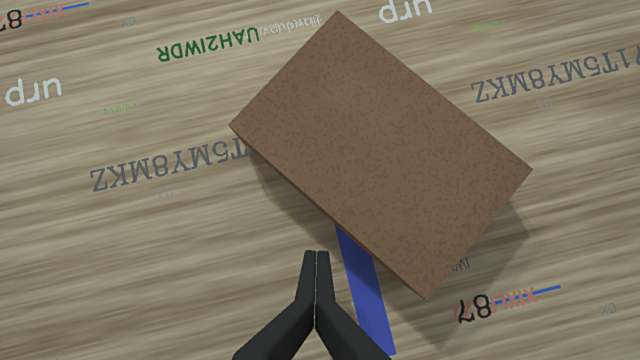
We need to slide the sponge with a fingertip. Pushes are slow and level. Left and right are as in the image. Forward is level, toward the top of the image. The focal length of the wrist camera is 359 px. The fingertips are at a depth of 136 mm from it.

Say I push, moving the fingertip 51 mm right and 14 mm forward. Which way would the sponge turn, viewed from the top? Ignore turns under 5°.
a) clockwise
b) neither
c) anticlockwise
c

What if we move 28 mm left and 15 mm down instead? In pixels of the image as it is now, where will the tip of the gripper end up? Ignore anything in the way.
[249, 261]
